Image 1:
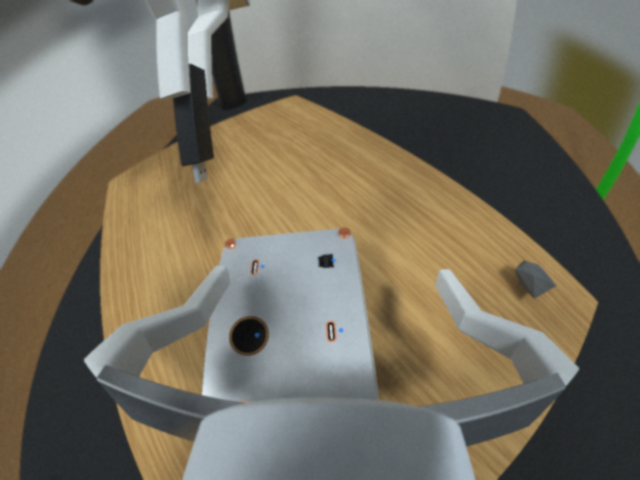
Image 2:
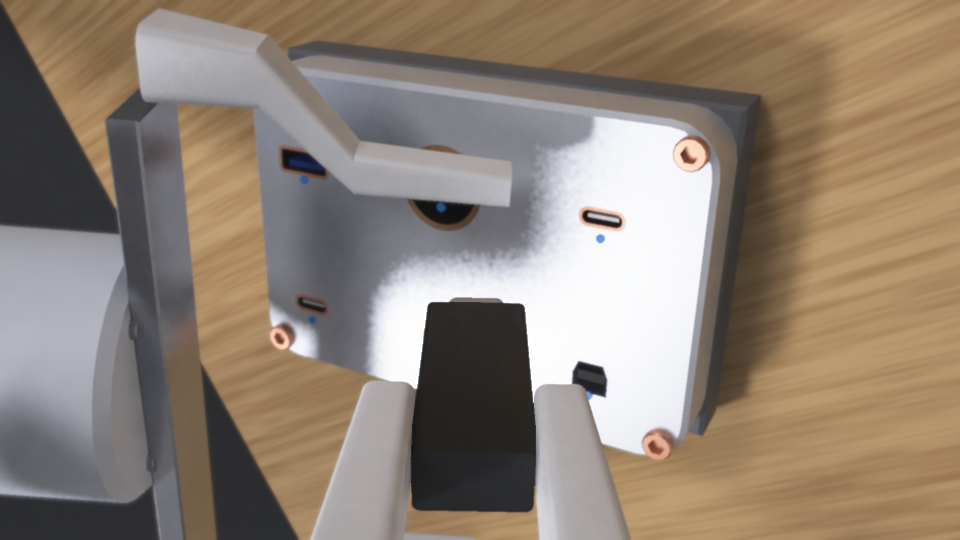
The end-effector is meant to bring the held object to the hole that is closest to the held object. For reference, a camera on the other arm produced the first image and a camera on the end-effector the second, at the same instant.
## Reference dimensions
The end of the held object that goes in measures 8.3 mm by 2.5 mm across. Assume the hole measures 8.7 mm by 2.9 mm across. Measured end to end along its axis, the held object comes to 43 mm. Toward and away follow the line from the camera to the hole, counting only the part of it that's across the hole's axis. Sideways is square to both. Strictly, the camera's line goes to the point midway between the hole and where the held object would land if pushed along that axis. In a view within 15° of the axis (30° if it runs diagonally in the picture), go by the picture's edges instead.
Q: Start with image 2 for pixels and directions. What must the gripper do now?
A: Swing the held object's rear end 27° left, pivoting on its tip. Shift the held object 0.9 mm left and 5.3 mm down in the image. Then slide it straight in.
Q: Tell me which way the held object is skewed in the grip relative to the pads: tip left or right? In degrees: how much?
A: 0°
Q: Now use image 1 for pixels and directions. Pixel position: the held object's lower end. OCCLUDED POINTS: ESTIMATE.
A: (201,180)
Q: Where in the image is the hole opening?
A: (254,267)
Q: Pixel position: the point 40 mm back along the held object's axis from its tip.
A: (189,76)
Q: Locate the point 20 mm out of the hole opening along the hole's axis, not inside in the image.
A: (242,243)
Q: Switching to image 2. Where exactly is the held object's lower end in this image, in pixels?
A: (476,304)
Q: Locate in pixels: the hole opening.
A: (602,218)
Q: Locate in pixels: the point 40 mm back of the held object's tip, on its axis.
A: (473,465)
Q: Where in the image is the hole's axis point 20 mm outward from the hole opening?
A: (564,252)
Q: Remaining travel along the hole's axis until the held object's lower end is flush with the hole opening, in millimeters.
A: 57.0 mm
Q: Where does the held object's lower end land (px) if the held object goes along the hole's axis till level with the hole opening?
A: (607,194)
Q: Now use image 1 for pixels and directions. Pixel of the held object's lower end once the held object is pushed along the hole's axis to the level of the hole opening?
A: (245,266)
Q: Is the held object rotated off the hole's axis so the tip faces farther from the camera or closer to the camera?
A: closer
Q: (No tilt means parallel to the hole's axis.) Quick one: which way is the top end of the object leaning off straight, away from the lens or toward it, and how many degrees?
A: Away from the lens, 24°
